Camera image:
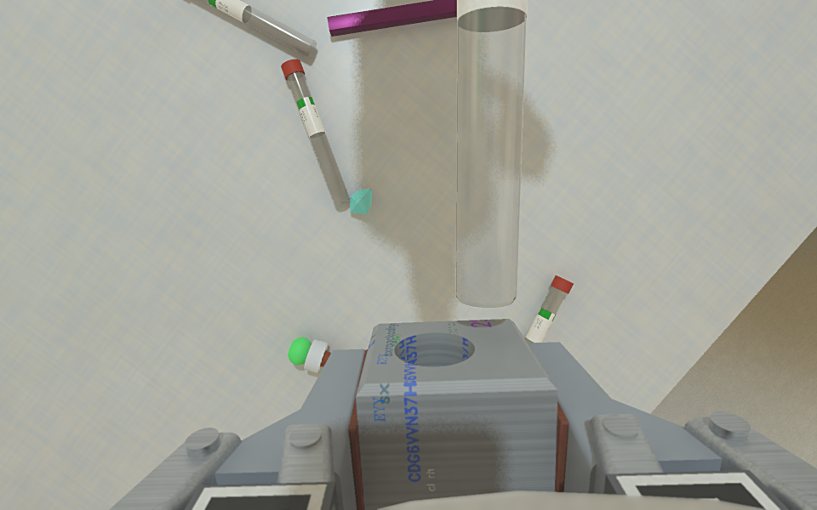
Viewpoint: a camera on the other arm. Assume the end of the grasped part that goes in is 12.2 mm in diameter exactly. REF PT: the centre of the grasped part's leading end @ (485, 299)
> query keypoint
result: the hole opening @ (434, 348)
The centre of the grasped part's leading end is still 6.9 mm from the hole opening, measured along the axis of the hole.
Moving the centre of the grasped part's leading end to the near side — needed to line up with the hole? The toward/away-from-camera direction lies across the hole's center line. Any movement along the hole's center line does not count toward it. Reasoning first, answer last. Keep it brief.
Tip at (485, 299), hole at (434, 348)
Gap along the axis ≈ 6.9 mm
Pushed straight in, it lands at (485, 331)
Its miss has a component of 16.9 px to the far side
Scale that way ≈ 2.02 px/mm
Offset = 16.9 / 2.02 = 8.4 mm
So: yes
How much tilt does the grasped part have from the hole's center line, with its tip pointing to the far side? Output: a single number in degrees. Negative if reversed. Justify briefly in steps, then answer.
If it were straight, the grasped part would be seen about 72° from end-on
It's seen about 74° from end-on
Its tail end leans 74 - 72 = 2° to the far side, so its tip points to the near side
So: -2
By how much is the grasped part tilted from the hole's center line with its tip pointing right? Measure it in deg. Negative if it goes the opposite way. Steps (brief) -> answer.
Tip at (485, 299)
50 mm back along its center line: (491, 33)
If it were straight, that would be at (483, 31)
The difference has a component of 8.2 px right
At about 5.68 px/mm, that's 8.2 / 5.68 = 1.4 mm
Its tail end leans asin(1.4 / 50) = 2° that way, so its tip points left
So: -2
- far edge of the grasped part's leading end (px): (483, 292)
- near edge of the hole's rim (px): (431, 366)
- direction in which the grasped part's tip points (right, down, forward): [0.01, 0.98, 0.18]
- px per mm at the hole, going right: 5.3
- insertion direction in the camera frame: [0.05, 0.98, 0.21]
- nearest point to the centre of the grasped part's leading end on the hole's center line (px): (433, 314)
